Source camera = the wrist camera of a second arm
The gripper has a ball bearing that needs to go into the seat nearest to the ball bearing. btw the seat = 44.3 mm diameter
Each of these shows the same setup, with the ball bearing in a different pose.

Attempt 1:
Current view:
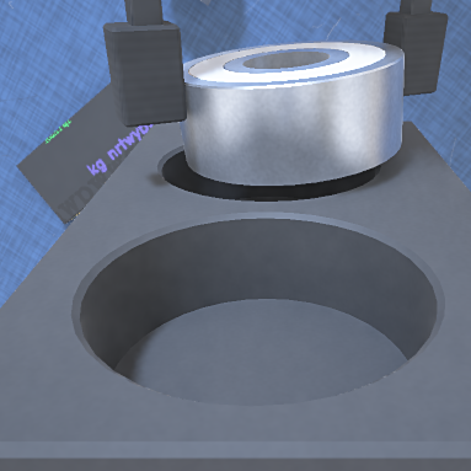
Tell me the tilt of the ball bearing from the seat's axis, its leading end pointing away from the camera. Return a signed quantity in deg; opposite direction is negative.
2
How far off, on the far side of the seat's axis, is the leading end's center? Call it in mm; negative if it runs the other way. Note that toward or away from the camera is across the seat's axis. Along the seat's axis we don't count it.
-0.1
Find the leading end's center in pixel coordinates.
(292, 145)

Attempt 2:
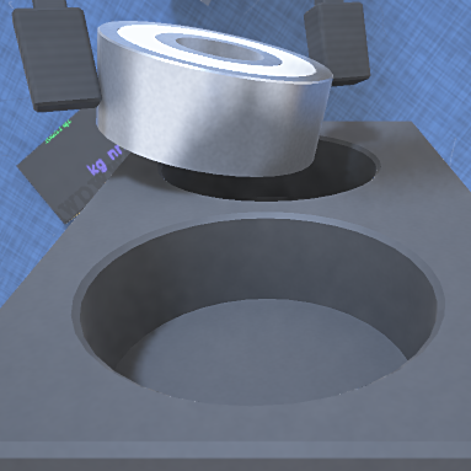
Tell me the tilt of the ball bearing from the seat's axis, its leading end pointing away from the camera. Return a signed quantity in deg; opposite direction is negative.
2
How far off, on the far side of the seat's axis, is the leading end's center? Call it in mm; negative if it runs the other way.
1.3
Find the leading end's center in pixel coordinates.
(209, 134)

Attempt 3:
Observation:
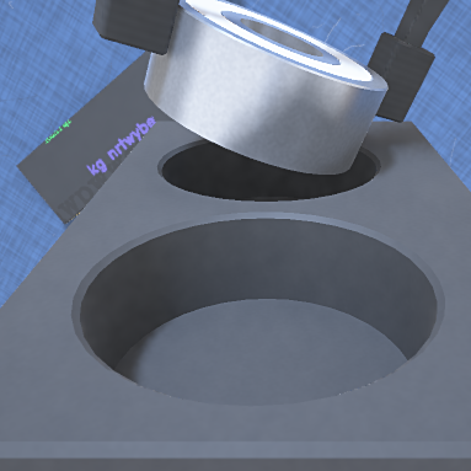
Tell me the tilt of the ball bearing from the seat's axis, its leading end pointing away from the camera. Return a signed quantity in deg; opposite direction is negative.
3
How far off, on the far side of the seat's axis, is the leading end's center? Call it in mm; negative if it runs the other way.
0.7
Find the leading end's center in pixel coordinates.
(253, 120)

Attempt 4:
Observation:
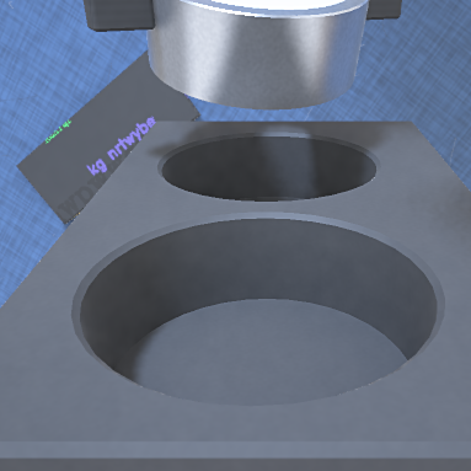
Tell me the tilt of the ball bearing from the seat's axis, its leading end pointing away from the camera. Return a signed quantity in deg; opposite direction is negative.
13
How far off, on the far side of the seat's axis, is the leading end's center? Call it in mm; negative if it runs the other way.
14.1
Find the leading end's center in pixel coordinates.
(253, 62)

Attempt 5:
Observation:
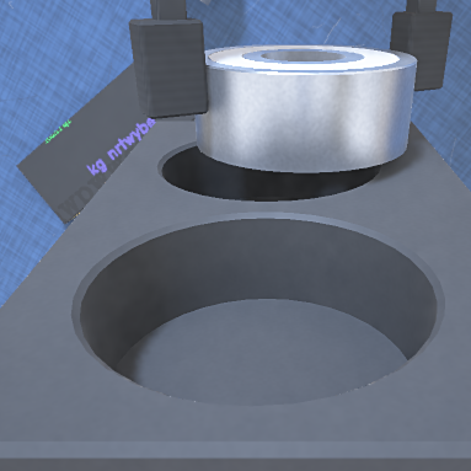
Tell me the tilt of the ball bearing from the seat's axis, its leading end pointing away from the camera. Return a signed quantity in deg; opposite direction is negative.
-1
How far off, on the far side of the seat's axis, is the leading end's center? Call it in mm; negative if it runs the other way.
3.4
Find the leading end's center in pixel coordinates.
(301, 140)

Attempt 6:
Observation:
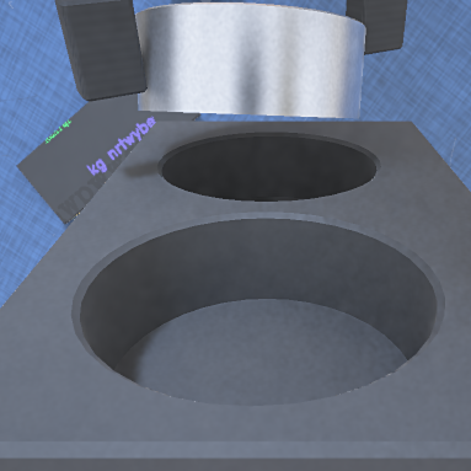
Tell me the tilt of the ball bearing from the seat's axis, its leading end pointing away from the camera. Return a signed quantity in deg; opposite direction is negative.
-13
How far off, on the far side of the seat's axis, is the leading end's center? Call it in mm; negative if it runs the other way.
1.5
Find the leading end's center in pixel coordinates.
(250, 114)

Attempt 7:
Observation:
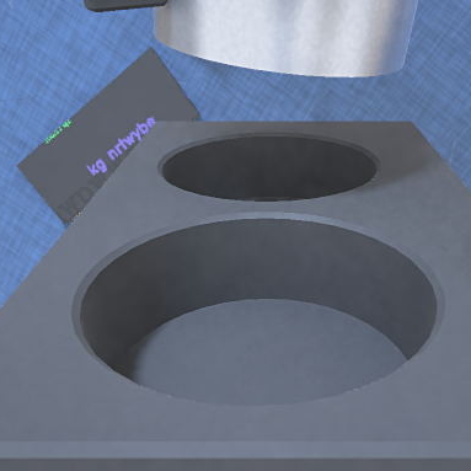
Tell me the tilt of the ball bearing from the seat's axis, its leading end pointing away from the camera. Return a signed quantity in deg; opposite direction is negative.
3
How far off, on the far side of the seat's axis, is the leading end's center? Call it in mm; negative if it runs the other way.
-6.1
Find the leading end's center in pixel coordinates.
(280, 45)

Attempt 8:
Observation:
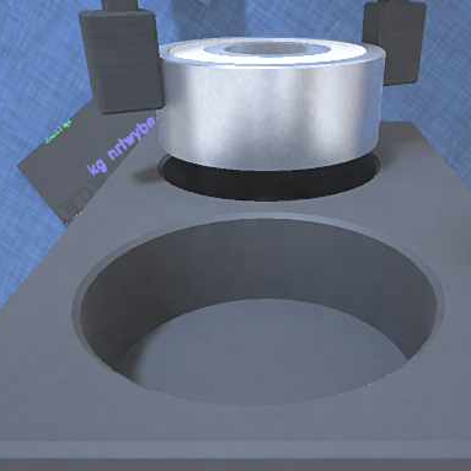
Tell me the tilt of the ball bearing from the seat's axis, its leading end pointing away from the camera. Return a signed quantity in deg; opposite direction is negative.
0
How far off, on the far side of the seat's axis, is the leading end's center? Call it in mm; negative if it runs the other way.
0.0
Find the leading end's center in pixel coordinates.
(269, 136)
